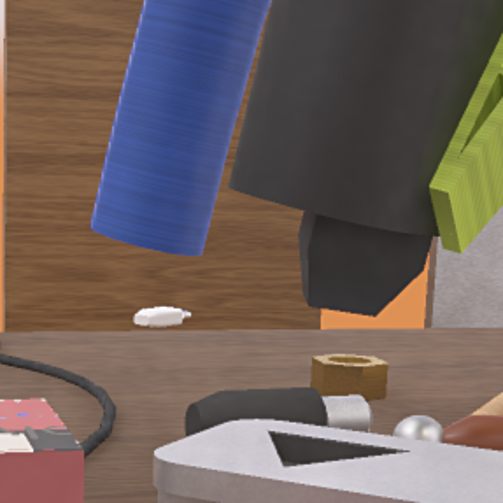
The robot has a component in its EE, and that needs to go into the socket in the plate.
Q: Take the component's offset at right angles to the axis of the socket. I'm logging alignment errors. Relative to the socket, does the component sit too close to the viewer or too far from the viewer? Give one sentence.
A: It sits too close to the viewer.

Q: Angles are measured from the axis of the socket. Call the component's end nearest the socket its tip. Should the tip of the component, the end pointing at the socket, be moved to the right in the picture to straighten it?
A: Yes

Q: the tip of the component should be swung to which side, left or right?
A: right
